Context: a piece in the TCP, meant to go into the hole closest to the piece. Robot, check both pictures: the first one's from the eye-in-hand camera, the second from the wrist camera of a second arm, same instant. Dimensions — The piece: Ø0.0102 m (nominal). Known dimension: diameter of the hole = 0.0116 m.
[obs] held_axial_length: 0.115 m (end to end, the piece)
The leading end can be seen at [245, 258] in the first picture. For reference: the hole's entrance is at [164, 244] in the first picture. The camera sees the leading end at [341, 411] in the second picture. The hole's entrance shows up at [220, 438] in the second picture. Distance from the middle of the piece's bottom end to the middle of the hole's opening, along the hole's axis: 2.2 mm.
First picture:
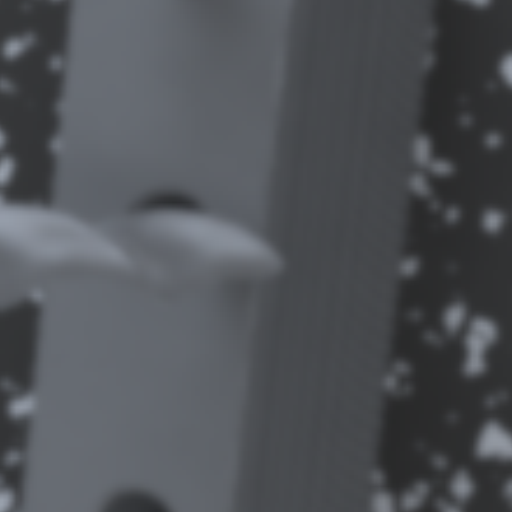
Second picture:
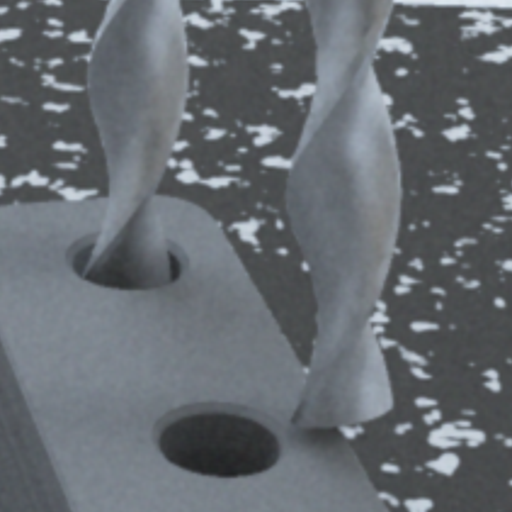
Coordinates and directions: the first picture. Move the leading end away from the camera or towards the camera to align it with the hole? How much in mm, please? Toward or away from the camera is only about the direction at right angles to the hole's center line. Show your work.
The first picture: leading end at [245, 258], hole at [164, 244]
The second picture: leading end at [341, 411], hole at [220, 438]
Let g be the gap along the axis, d the offset away from the first picture's camera, and s the offset downward in the first picture
s ≈ 1.1 mm
In the first picture it looks -8.7 mm out along the axis: 0.52 g + 0.85 d = -8.7
In the second picture it looks 3.5 mm out along the axis: 0.84 g - 0.19 d - 0.5 s = 3.5
Solving: g = 2.2 mm, d = -11.6 mm
So: Away, 11.6 mm
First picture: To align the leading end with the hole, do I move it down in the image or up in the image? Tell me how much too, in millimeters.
Up, 1.1 mm
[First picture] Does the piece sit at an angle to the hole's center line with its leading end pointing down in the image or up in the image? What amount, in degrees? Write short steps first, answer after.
Leading end at [245, 258]
30 mm back along its center line: [64, 257]
If it were straight, that would be at [93, 251]
The difference has a component of 6.9 px down in the image
At about 10.09 px/mm, that's 6.9 / 10.09 = 0.7 mm
Its tail end leans asin(0.7 / 30) = 1° that way, so its leading end points up in the image
So: Up, 1 deg
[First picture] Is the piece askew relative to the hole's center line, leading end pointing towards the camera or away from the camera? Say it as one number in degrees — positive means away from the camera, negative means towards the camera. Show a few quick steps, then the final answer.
Leading end at [245, 258]
30 mm back along its center line: [64, 257]
If it were straight, that would be at [93, 251]
The difference has a component of 29.4 px away from the camera
At about 8.49 px/mm, that's 29.4 / 8.49 = 3.5 mm
Its tail end leans asin(3.5 / 30) = 7° that way, so its leading end points towards the camera
So: -7
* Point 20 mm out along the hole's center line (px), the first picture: [66, 239]
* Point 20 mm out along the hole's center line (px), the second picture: [237, 249]
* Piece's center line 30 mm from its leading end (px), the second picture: [343, 126]
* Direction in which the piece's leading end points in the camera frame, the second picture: [0.06, 0.75, 0.66]
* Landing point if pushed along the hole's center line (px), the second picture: [339, 431]
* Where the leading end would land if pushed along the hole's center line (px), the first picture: [254, 259]
